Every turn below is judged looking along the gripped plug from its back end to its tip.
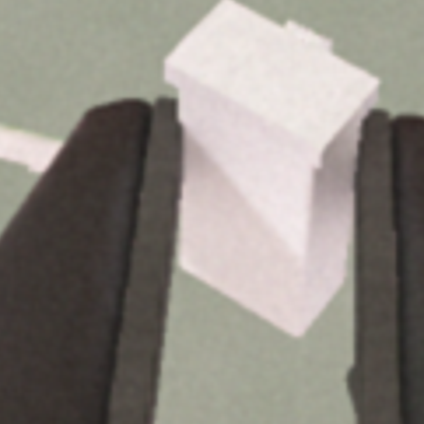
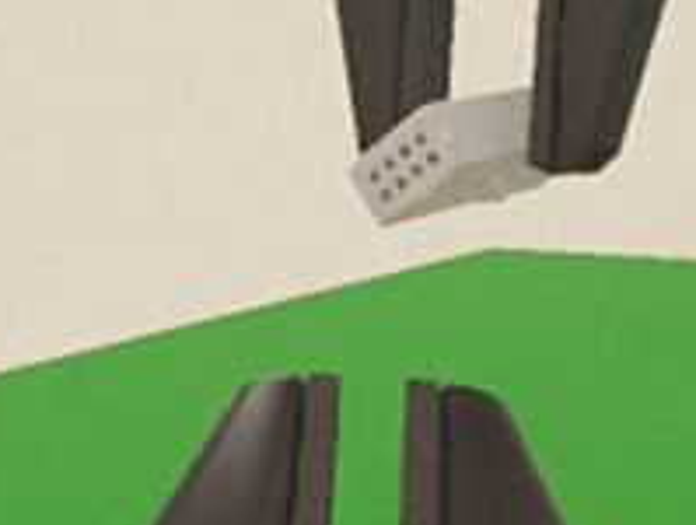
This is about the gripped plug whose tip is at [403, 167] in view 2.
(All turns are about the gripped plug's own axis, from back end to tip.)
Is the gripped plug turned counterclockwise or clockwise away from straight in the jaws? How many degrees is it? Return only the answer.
Clockwise, 32°
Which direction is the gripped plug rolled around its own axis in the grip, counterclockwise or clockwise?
Clockwise
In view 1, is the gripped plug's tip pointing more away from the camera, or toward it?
Away
